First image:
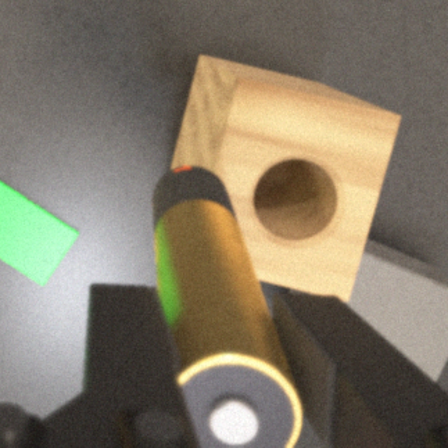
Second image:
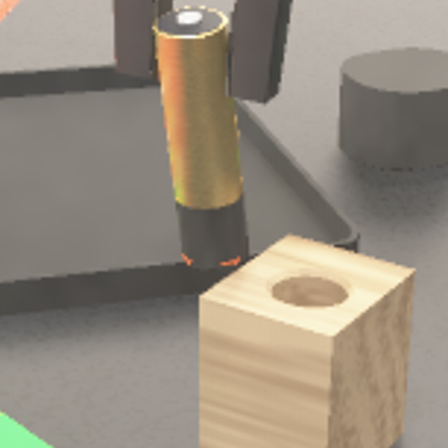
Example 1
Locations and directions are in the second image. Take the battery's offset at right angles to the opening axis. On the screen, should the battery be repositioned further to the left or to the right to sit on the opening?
It should be repositioned further to the right.

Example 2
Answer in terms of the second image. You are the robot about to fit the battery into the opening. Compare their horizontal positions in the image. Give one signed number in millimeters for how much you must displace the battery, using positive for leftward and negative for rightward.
-25.5 mm

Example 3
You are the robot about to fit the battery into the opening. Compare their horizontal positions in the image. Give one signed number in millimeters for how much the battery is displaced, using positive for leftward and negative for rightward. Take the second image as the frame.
+25.5 mm

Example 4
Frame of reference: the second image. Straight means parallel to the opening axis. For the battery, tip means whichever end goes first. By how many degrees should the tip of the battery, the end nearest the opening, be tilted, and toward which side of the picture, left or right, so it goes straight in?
6° to the left

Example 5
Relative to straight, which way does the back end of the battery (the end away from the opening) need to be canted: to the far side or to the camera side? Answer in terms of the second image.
Far side

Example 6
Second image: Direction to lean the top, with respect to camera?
Away from the camera.

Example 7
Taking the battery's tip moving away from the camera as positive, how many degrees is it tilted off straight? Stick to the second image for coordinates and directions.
5°

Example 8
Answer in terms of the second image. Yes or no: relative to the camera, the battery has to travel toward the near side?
Yes

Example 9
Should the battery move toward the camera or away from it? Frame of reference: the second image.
toward

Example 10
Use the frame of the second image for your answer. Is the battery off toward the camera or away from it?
away
